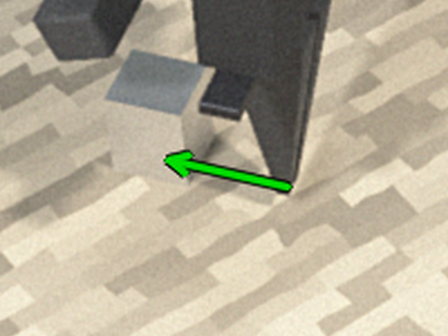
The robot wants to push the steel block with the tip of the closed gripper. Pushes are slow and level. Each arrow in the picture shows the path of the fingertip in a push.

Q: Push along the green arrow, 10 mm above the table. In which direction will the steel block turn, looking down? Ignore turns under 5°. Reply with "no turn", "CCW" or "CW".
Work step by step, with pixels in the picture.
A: The push goes from [287, 187] to [169, 160].
In the picture, it goes mostly left.
The center of mass is at [160, 118]. Projected to the push's height, it's at [162, 136].
The push's line passes below the center of mass.
Pushing left, below the center of mass, turns it clockwise.
Answer: CW
